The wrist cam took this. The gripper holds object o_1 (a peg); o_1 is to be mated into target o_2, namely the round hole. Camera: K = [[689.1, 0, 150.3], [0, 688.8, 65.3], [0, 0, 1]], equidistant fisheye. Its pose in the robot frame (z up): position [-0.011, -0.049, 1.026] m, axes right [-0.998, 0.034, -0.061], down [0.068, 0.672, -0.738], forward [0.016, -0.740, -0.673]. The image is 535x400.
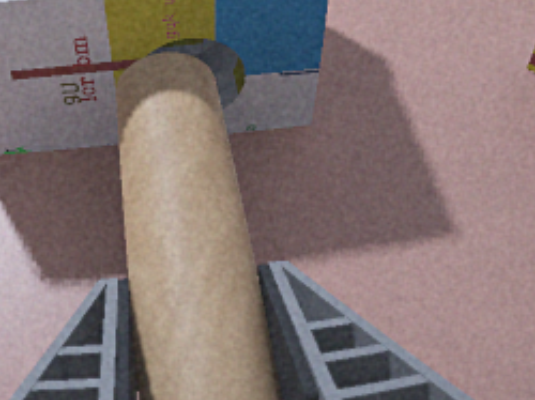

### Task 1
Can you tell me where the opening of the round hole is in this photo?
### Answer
(189, 81)
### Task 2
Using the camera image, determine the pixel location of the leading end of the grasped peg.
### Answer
(166, 90)
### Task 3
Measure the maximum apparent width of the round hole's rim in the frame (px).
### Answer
113 px
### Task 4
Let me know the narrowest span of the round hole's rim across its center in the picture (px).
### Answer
81 px
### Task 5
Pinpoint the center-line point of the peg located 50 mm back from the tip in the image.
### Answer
(193, 283)
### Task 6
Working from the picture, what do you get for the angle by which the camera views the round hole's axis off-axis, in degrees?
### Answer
44 degrees
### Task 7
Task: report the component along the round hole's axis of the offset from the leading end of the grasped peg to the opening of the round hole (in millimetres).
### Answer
1.5 mm
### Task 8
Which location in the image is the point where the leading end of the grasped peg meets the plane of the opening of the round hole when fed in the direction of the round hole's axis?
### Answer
(165, 86)
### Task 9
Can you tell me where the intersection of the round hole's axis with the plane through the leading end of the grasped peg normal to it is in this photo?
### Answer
(190, 86)
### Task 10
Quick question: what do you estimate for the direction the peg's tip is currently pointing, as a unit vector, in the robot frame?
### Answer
[0.05, -1.00, -0.01]
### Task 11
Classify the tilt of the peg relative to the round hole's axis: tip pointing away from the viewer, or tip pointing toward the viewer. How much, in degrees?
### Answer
away, 1 degree
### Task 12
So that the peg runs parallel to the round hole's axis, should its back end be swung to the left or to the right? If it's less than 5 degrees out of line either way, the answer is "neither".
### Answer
neither
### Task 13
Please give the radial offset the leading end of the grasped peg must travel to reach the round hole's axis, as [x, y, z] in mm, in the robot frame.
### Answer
[-5.5, -0.2, 0.7]
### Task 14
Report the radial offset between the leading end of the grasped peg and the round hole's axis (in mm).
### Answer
5.6 mm
